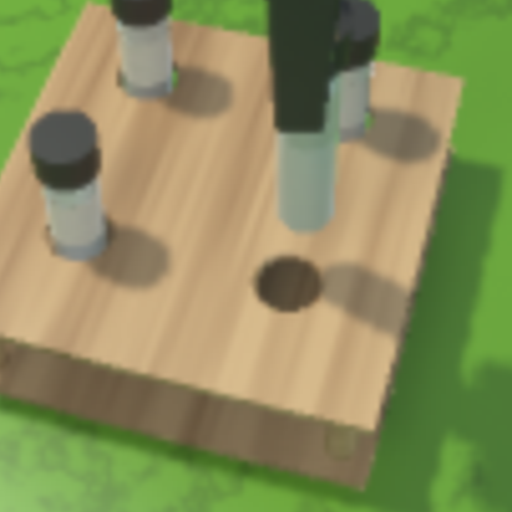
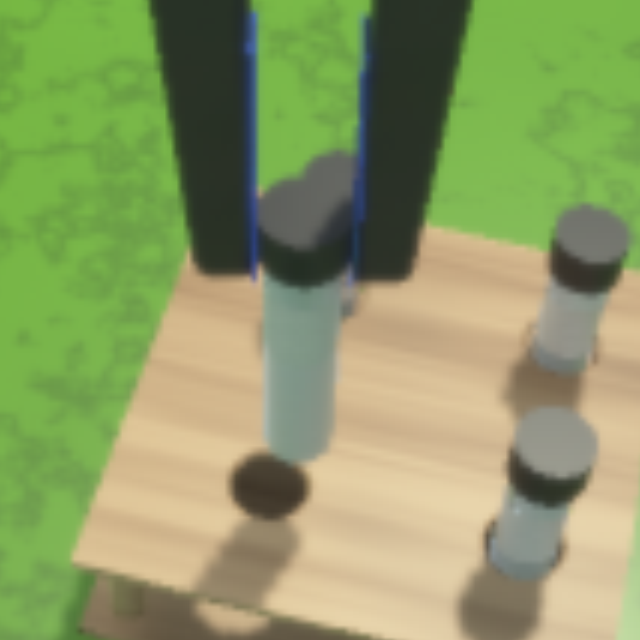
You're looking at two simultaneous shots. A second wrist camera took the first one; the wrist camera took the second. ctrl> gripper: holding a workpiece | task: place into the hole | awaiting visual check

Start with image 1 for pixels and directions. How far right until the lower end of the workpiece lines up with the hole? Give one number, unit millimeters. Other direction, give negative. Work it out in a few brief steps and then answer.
Bottom at (304, 211), hole at (288, 281)
Gap along the axis ≈ 13.8 mm
Pushed straight in, it lands at (302, 265)
Its miss has a component of 13.2 px right
Scale that way ≈ 6.44 px/mm
Offset = 13.2 / 6.44 = 2.0 mm
=> -2.0

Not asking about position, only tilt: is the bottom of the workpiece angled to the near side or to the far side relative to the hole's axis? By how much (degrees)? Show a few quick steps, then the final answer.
If it were straight, the workpiece would be seen about 37° from end-on
It's seen about 35° from end-on
Its back end leans 37 - 35 = 2° to the near side, so its bottom points to the far side
=> Far side, 2 deg

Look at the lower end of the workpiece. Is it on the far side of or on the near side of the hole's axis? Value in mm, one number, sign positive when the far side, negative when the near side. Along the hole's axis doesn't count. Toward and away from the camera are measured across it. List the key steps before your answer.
Image 1: bottom at (304, 211), hole at (288, 281)
Image 2: bottom at (298, 438), hole at (269, 483)
Let g be the gap along the axis, d the offset away from image 1's camera, and s the offset to the right in image 1
s ≈ 2.0 mm
In image 1 it looks 10.3 mm out along the axis: 0.56 g + 0.83 d - 0.01 s = 10.3
In image 2 it looks 3.2 mm across the axis (right is positive): 1.0 d + 0.04 s = 3.2
Solving: g = 13.8 mm, d = 3.1 mm
=> +3.1
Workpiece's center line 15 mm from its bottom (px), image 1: (306, 149)
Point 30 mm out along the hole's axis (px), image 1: (291, 158)
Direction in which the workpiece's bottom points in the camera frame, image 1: [0.02, 0.62, 0.78]
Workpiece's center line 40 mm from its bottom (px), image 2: (304, 223)
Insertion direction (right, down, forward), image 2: [-0.01, 0.62, 0.78]
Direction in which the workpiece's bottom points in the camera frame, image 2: [0.02, 0.62, 0.78]
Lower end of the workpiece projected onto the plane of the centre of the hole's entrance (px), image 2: (292, 497)
